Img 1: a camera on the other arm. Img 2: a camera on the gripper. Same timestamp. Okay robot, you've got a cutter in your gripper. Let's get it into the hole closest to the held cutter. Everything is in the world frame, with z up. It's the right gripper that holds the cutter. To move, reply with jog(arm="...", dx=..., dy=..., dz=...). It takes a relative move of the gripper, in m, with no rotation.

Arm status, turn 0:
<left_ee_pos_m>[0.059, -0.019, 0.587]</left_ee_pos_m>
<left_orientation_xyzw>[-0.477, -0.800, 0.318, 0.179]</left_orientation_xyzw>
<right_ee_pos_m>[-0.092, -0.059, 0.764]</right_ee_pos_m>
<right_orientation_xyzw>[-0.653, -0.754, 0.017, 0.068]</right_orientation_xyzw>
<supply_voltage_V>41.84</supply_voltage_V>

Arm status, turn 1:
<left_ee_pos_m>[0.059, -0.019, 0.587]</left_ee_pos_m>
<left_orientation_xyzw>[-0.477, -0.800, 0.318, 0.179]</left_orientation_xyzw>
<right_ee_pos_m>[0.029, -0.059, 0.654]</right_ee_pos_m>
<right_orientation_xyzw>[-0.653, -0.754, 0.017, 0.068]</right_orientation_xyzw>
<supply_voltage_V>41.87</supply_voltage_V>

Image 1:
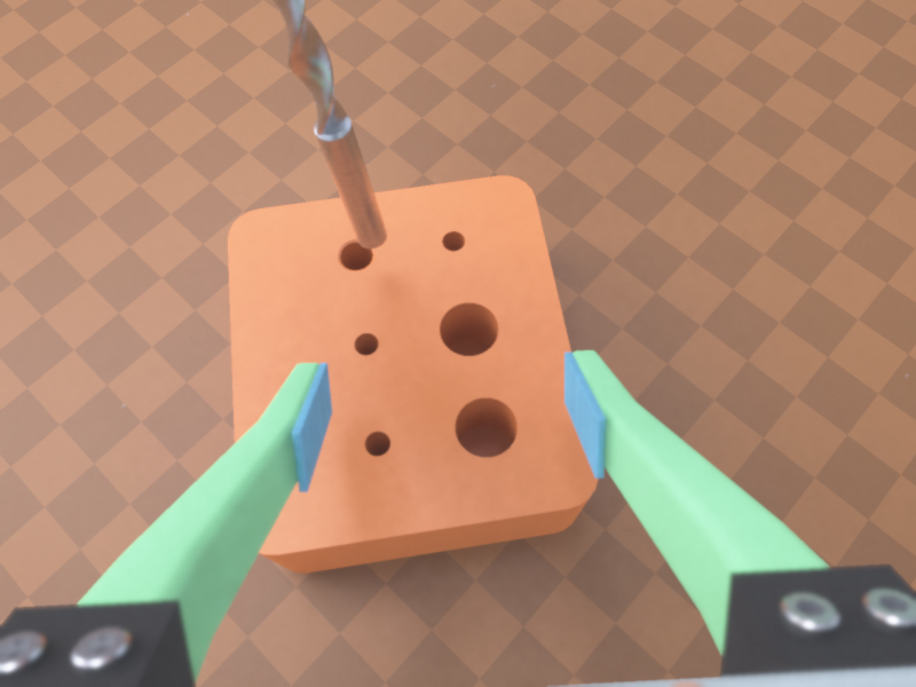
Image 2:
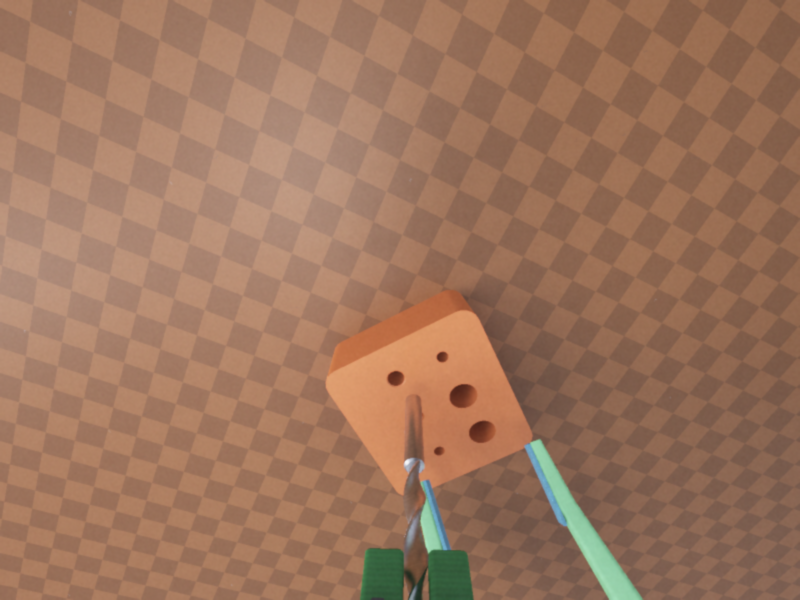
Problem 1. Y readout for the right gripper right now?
-0.059
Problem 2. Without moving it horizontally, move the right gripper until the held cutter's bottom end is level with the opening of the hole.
jog(arm="right", dx=0.000, dy=0.000, dz=-0.015)
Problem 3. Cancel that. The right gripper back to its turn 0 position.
jog(arm="right", dx=-0.121, dy=0.000, dz=0.110)
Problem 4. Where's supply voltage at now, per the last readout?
41.87 V
